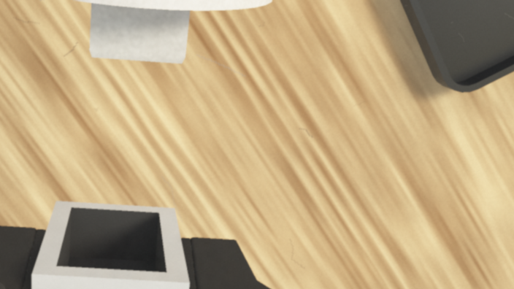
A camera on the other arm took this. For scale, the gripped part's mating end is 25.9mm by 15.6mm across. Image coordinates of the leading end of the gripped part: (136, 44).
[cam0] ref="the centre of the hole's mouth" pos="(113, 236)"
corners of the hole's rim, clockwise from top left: (71, 207), (159, 212), (166, 272), (56, 266)

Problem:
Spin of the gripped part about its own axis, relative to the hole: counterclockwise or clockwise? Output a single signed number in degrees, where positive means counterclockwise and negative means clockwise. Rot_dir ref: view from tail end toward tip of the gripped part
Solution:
0.0
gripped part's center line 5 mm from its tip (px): (138, 16)
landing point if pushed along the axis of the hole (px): (126, 203)

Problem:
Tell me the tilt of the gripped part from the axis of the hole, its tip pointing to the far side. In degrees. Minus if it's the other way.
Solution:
6.5
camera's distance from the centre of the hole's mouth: 11.2 cm

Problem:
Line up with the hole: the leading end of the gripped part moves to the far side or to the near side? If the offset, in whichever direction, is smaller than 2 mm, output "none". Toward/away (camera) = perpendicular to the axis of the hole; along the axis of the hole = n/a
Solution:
near side

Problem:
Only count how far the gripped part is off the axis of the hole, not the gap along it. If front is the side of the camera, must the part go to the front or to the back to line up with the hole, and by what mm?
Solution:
To the front, 17.5 mm.
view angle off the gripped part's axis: 78.4°
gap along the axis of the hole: 30.6 mm
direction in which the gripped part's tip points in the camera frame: [-0.07, 0.90, 0.44]
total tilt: 6.5°
